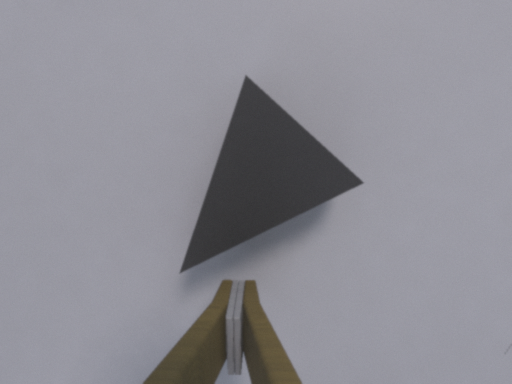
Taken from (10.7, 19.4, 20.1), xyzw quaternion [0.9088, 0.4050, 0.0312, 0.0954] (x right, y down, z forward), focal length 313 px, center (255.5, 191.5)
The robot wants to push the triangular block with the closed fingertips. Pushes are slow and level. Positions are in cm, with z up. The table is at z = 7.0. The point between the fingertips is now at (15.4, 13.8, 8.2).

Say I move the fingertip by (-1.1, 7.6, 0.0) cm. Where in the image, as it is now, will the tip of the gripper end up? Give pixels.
(365, 163)

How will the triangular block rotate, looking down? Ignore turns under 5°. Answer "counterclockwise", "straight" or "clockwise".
counterclockwise

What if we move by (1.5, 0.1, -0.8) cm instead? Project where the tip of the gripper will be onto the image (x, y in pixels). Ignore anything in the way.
(264, 315)
